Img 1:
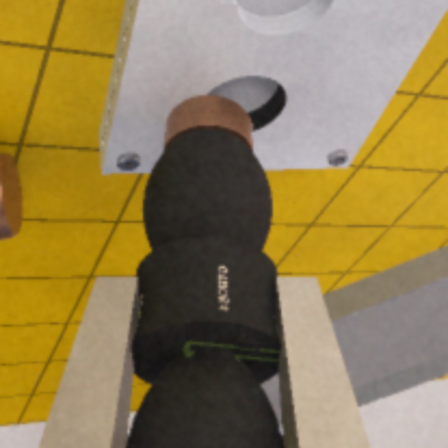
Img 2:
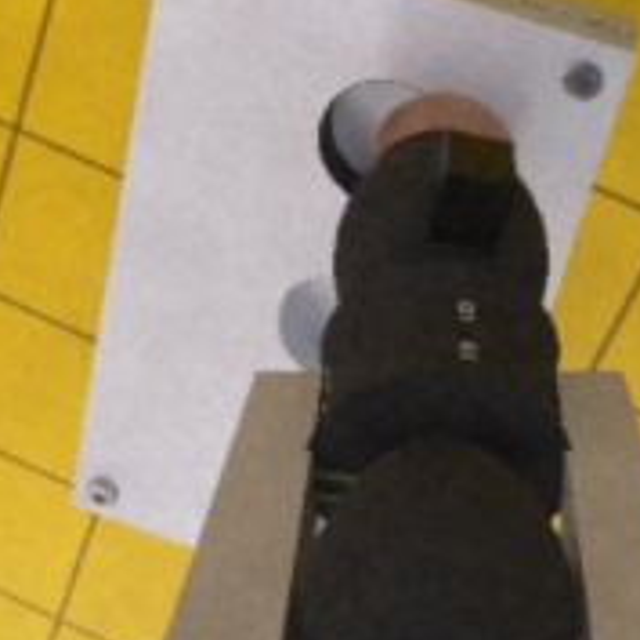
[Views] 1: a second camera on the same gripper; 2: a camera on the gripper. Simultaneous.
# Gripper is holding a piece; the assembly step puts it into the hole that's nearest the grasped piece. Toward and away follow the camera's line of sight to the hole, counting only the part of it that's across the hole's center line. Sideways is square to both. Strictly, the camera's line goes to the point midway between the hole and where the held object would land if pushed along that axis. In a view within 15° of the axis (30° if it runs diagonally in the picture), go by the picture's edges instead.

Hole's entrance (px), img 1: (242, 107)
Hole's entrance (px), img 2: (388, 147)
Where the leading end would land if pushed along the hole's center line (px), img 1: (207, 116)
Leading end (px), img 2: (442, 149)
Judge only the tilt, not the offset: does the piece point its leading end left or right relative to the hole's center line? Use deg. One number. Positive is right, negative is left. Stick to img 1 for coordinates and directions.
10
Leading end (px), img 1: (208, 124)
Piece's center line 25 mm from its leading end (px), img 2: (441, 279)
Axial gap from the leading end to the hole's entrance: 2.1 mm
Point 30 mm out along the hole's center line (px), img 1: (277, 228)
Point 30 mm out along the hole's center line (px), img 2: (323, 278)
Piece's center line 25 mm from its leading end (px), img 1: (207, 221)
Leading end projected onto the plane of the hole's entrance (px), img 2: (445, 142)
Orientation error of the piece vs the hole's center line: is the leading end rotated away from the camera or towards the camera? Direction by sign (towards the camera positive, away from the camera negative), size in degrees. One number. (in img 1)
-8
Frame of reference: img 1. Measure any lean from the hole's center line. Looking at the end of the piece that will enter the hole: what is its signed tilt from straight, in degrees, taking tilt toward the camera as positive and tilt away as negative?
-8°
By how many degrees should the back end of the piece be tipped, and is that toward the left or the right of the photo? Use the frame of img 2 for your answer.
12°, toward the left.
